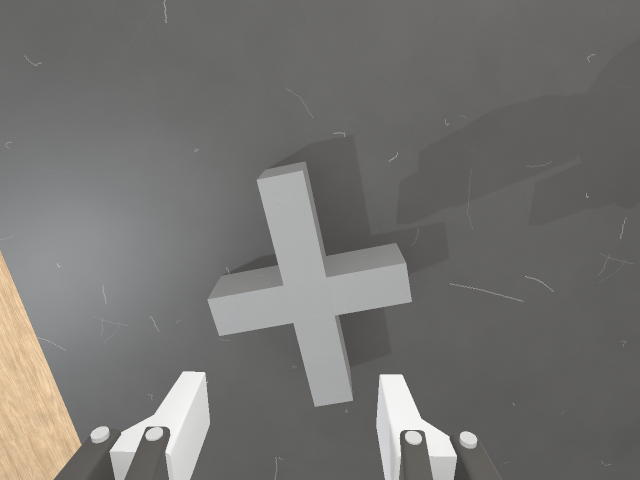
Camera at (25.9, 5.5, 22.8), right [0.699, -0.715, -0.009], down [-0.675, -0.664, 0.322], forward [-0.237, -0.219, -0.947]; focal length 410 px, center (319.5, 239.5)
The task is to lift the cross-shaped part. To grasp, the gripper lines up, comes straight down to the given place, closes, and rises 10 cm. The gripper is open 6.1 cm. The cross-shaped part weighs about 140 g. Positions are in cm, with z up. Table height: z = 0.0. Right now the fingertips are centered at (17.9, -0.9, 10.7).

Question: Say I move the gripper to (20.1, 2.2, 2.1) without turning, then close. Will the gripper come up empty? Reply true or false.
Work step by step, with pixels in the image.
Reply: Open fingertips: (232, 228) and (348, 229)
Their height above the table: 2.1 cm
Way in: clear.
The fingers overlap it by 1.0 cm from their tips.
Width at the pads: 2.8 cm
Once gripped, the pads press on it head-on.
Weight: about 140 g
Center of mass: (310, 288), 3.8 cm horizontally from the middle of where it's gripped
The pads can hold that.
Answer: false

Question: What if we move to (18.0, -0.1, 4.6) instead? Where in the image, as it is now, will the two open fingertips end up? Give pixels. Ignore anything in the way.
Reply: (230, 304) and (353, 306)
